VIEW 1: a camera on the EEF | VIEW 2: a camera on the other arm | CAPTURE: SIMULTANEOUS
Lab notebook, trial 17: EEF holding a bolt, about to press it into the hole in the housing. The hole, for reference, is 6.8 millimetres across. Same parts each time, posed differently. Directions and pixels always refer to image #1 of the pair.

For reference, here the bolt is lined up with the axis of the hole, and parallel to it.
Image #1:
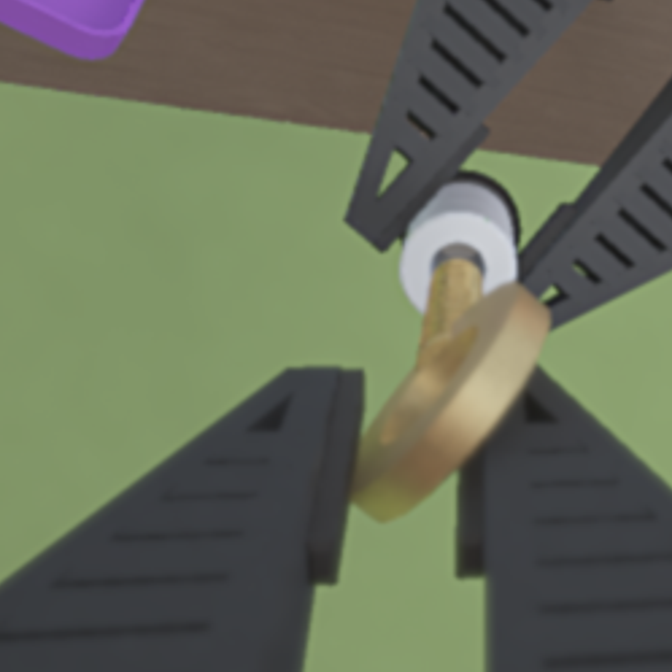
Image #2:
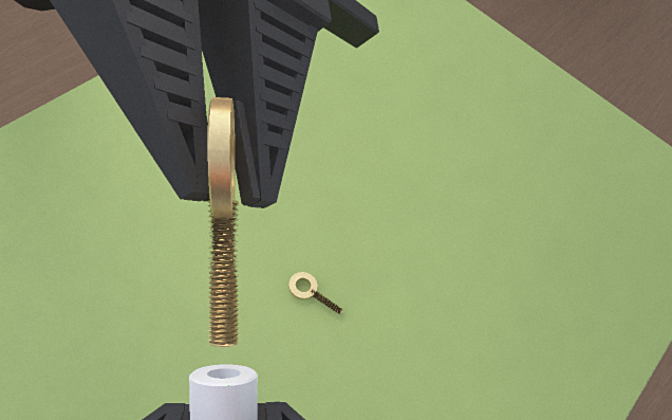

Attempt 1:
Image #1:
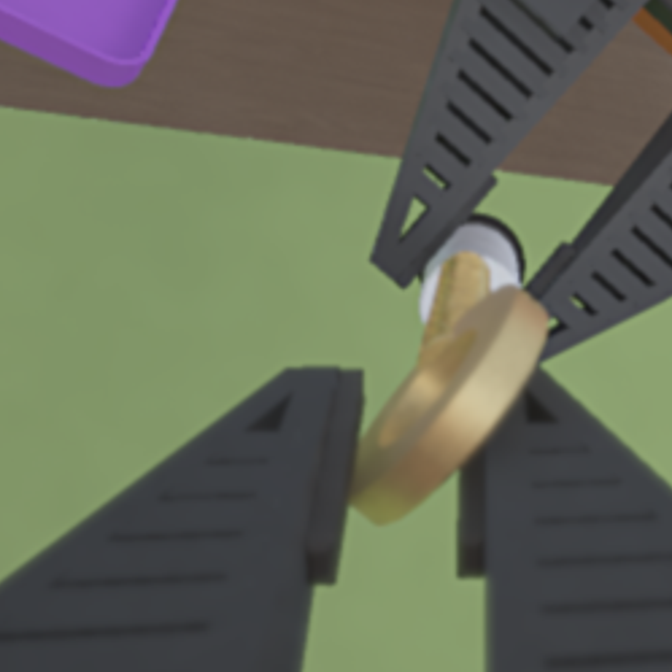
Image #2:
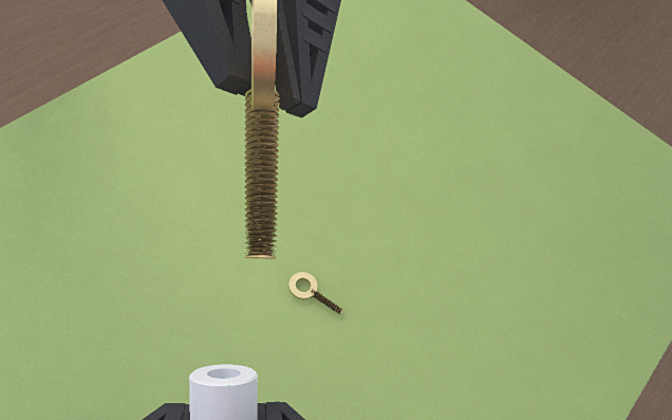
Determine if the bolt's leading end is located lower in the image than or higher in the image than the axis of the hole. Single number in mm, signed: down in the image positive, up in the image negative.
-10.1

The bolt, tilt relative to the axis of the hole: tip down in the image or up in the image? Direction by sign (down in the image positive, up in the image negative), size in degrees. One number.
-2.1

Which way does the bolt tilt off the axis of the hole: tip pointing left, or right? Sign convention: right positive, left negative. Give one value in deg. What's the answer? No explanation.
1.9

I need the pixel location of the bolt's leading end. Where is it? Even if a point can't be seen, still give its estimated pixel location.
(465, 275)
